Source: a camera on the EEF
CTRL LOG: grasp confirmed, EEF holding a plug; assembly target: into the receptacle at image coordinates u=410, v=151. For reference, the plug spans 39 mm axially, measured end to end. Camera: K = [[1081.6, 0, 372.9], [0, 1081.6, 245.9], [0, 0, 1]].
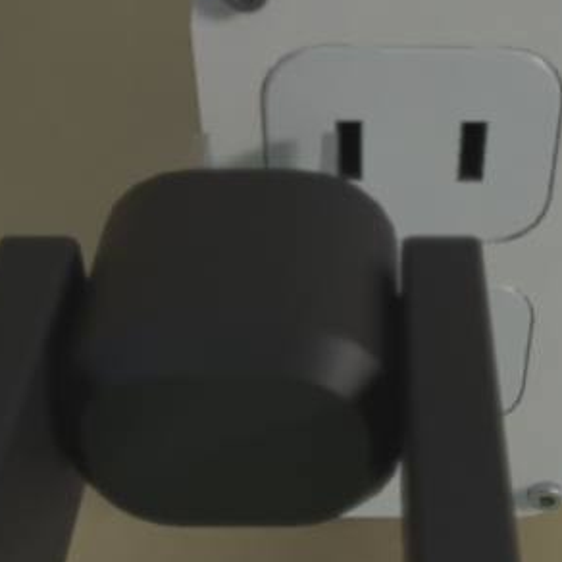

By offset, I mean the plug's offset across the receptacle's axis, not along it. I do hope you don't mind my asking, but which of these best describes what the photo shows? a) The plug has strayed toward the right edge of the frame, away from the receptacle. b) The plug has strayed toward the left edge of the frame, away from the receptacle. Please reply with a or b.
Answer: b

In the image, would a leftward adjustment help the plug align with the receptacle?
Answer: No

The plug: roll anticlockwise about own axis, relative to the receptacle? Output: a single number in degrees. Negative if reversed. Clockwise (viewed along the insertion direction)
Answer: 1

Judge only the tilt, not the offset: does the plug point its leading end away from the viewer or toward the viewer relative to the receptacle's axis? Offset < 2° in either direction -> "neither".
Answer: neither

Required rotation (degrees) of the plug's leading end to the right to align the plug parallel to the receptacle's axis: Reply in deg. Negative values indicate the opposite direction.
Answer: 0

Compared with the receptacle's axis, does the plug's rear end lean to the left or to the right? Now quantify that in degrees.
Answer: 0°

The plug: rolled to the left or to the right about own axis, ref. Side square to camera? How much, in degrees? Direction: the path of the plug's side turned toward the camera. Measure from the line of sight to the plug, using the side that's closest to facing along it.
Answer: left, 10°

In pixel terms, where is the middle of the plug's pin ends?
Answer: [268, 156]

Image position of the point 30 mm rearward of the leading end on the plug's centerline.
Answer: [239, 369]

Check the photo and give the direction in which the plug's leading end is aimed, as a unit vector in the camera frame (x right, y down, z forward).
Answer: [0.00, -0.63, 0.78]

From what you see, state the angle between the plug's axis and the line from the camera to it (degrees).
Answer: 35°

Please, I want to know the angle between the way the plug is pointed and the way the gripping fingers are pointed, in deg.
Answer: 0°

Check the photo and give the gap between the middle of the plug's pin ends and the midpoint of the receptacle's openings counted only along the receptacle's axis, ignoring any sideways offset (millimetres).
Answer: 2 mm

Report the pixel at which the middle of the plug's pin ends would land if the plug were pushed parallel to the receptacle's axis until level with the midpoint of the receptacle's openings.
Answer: [269, 145]

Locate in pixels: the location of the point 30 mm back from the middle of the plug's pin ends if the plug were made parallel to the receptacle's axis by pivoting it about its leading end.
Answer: [239, 369]
